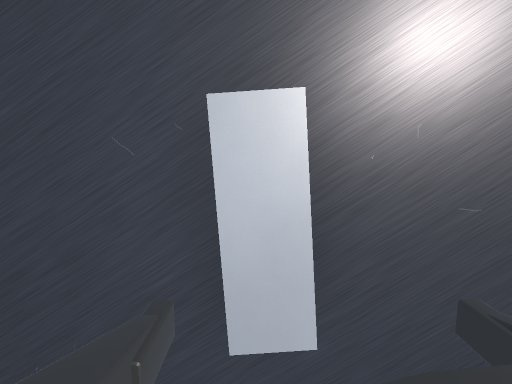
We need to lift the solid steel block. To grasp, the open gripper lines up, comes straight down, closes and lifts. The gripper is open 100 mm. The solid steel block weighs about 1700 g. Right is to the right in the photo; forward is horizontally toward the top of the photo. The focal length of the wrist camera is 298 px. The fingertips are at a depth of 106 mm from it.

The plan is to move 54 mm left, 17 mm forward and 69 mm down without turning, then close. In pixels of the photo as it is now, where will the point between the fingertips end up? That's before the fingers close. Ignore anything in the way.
[197, 224]

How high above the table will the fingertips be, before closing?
8 mm

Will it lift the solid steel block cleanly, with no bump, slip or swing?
No.
